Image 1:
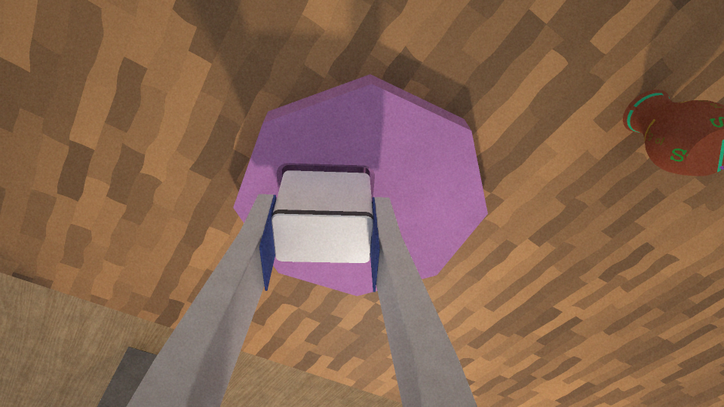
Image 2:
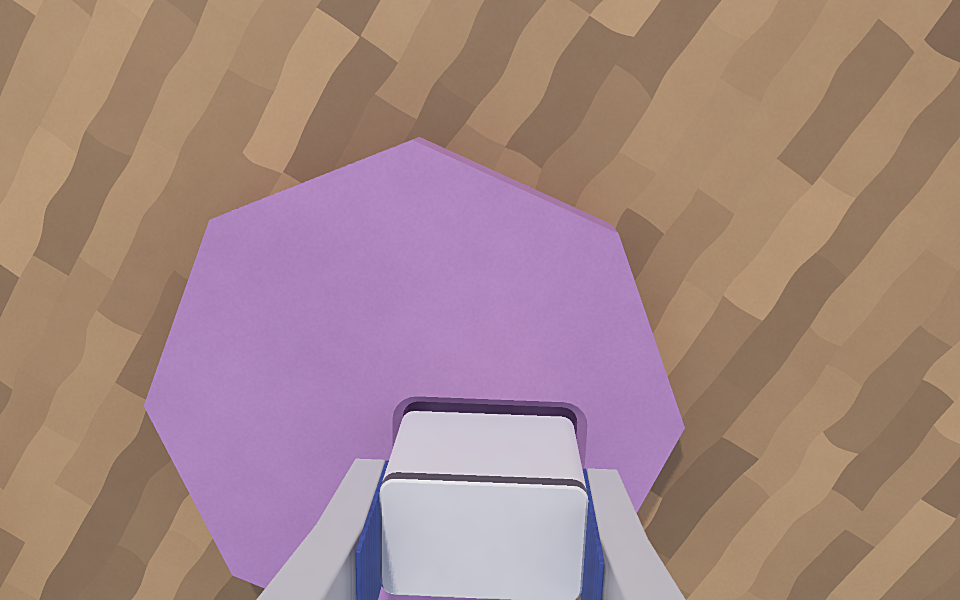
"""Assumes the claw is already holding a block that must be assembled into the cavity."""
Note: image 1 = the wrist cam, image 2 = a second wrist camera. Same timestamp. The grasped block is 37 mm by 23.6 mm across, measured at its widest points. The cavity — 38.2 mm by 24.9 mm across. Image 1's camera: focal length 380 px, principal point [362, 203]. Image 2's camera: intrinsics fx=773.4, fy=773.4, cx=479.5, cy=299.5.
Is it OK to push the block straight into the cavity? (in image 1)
Yes. It's lined up and straight, so guide it straight in.
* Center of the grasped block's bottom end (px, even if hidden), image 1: [326, 194]
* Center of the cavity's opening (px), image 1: [326, 192]
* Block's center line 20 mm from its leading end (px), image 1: [324, 222]
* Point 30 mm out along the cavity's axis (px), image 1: [322, 236]
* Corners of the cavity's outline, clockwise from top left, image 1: [280, 167], [370, 169], [367, 215], [284, 213]
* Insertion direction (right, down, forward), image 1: [-0.03, -0.58, 0.81]
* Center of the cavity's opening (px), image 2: [488, 460]
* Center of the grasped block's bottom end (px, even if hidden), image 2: [486, 463]
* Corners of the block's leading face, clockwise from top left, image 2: [403, 411], [572, 418], [566, 513], [403, 506]
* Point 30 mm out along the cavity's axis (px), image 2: [483, 536]
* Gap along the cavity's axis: 1.3 mm
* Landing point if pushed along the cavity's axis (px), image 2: [486, 460]
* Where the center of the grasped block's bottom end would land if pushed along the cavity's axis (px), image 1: [326, 192]

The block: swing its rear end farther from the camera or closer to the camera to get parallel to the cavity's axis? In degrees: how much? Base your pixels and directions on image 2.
0.0°

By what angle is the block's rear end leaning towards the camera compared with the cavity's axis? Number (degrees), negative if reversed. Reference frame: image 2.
0.0
